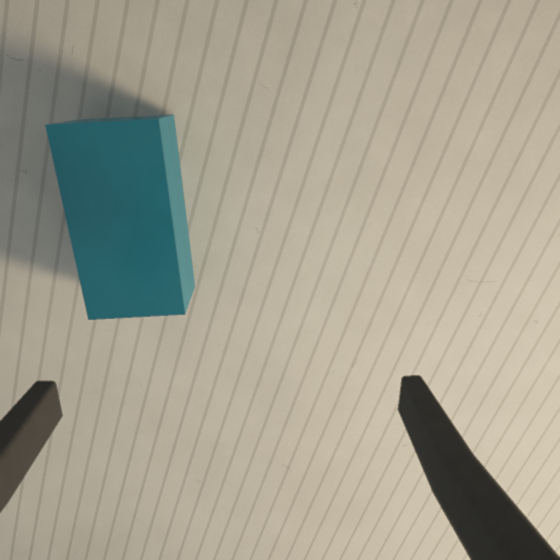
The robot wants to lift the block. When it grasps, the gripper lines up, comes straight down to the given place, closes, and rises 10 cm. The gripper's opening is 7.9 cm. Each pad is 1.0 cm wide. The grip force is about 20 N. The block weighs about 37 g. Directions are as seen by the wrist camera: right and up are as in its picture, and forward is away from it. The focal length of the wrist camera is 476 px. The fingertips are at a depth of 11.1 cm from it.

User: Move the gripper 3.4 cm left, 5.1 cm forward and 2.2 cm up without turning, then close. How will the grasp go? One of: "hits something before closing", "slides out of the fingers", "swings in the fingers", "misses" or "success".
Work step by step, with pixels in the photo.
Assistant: Open fingertips: (29, 297) and (262, 294)
Their height above the table: 0.9 cm
Way in: clear.
The fingers overlap it by 1.5 cm from their tips.
Width at the pads: 3.0 cm
Once gripped, the pads press on it head-on.
Weight: about 37 g
Center of mass: (131, 217), 2.8 cm horizontally from the middle of where it's gripped
The pads can hold that.
Answer: success

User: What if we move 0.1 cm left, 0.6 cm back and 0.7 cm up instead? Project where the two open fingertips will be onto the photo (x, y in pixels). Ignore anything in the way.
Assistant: (41, 375) and (399, 370)

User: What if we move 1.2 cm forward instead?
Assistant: (81, 387) and (387, 383)

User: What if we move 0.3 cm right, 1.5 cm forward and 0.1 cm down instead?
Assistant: (99, 389) and (397, 384)

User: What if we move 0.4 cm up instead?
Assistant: (59, 384) and (399, 379)

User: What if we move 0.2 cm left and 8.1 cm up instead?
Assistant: (49, 48) and (389, 50)
